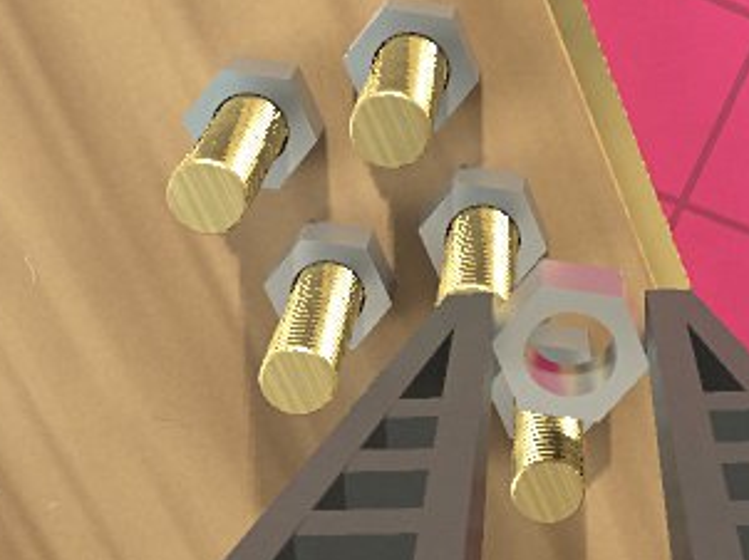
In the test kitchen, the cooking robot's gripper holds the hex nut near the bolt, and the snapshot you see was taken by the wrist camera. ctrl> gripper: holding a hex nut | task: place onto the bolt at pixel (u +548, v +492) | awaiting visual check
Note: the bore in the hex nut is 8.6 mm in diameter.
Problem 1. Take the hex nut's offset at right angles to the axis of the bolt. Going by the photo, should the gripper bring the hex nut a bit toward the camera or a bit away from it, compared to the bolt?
A bit away from the camera, 22.3 mm.

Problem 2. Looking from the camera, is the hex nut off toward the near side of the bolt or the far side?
Near side

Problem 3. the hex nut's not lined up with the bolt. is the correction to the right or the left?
to the left
